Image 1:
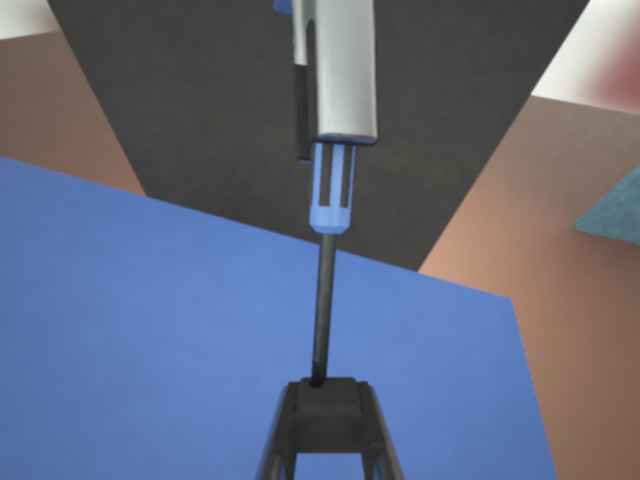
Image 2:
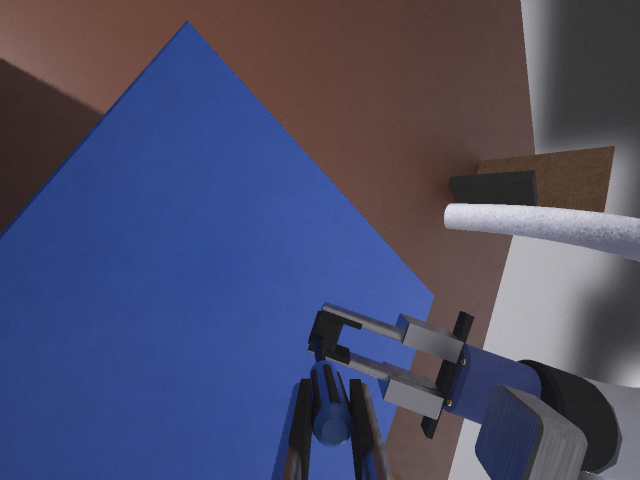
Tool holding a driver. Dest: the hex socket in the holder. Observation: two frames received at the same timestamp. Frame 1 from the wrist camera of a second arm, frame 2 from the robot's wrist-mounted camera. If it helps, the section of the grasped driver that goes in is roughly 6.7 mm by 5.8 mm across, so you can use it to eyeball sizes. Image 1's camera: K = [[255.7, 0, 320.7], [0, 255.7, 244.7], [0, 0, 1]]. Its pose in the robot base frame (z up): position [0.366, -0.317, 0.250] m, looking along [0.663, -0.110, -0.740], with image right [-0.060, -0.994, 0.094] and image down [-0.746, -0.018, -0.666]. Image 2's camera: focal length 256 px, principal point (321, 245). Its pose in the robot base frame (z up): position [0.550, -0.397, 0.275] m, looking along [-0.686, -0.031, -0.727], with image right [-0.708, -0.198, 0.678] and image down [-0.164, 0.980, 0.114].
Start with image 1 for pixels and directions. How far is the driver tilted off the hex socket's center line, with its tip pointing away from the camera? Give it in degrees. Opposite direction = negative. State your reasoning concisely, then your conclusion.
If it were straight, the driver would be seen about 59° from end-on
It's seen about 54° from end-on
Its rear end leans 59 - 54 = 5° toward the camera, so its tip points away from the camera
=> +5
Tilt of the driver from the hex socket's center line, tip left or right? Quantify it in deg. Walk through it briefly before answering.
Tip at (318, 379)
50 mm back along its center line: (326, 267)
If it were straight, that would be at (316, 265)
The difference has a component of 9.2 px right
At about 2.4 px/mm, that's 9.2 / 2.4 = 3.8 mm
Its rear end leans asin(3.8 / 50) = 4° that way, so its tip points left
=> 4 degrees left
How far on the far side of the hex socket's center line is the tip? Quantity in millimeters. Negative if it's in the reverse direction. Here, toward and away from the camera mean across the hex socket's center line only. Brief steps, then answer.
Image 1: tip at (318, 379), hex socket at (316, 383)
Image 2: tip at (316, 336), hex socket at (319, 338)
Let g be the gap along the axis, d the offset away from image 1's camera, and s the offset to the right in image 1
s ≈ 1.0 mm
In image 1 it looks 1.8 mm out along the axis: 0.85 g + 0.53 d = 1.8
In image 2 it looks -2.4 mm across the axis (right is positive): -0.98 d + 0.19 s = -2.4
Solving: g = 0.5 mm, d = 2.6 mm
=> +2.6
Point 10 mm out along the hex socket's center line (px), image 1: (316, 361)
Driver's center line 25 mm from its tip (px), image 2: (318, 347)
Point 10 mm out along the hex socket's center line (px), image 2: (318, 343)
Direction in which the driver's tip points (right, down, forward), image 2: [-0.08, 0.05, 1.00]
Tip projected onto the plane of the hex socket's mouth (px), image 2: (316, 336)
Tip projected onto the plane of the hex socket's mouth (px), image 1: (318, 380)
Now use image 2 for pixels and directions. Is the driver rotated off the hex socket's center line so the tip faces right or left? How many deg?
6 degrees left
